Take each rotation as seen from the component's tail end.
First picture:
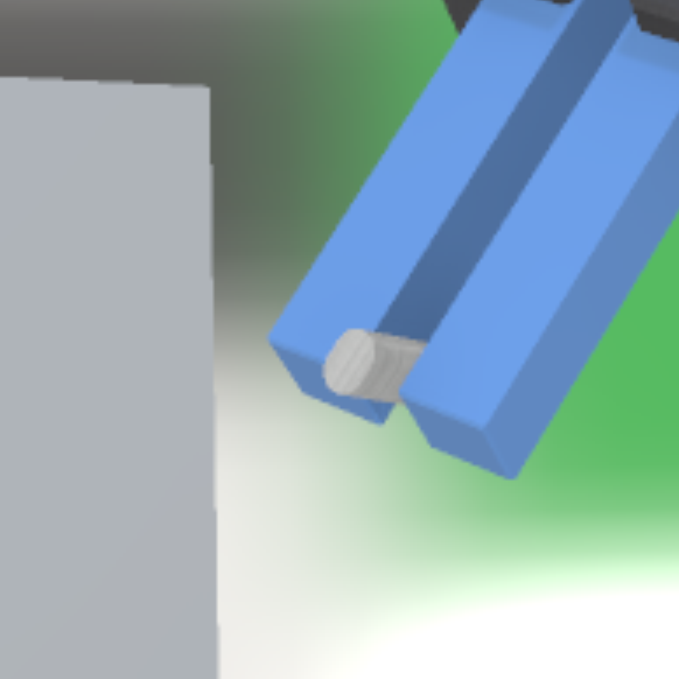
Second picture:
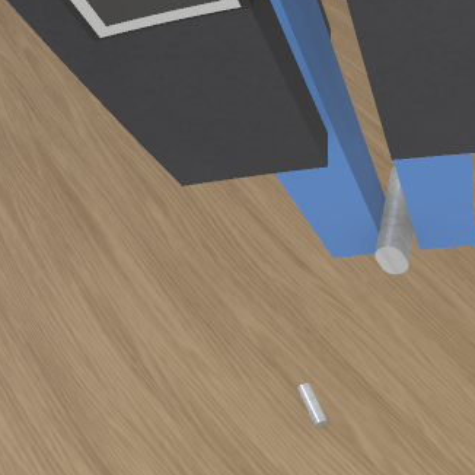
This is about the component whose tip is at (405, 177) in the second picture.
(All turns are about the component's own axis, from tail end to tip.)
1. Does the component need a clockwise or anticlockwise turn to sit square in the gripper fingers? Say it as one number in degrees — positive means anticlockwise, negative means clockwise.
-18
